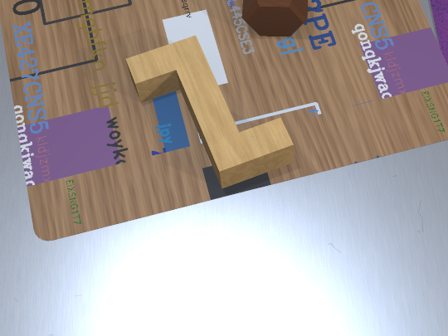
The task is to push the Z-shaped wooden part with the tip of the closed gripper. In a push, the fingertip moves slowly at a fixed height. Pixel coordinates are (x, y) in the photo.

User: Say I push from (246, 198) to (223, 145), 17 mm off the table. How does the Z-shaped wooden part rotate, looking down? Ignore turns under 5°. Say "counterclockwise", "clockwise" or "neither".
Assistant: neither
